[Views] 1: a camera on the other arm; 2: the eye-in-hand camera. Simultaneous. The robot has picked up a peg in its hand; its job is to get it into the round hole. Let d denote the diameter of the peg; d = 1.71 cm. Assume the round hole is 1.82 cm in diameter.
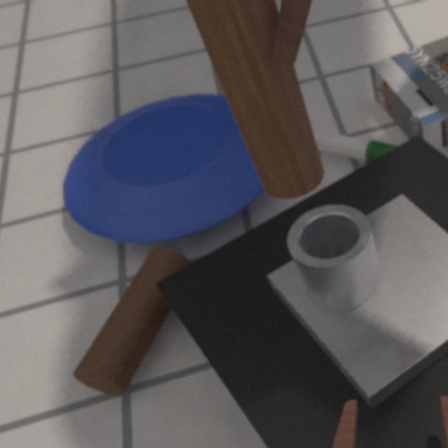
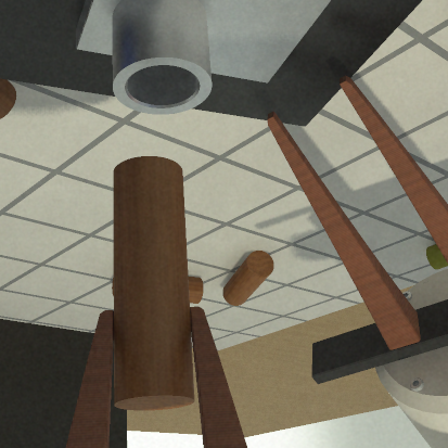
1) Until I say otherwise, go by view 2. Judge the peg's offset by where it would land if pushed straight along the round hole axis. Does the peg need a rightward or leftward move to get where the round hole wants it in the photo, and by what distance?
Rightward, 4.4 mm
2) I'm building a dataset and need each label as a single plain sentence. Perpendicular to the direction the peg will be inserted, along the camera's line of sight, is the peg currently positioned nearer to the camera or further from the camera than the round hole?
It is positioned further from the camera.
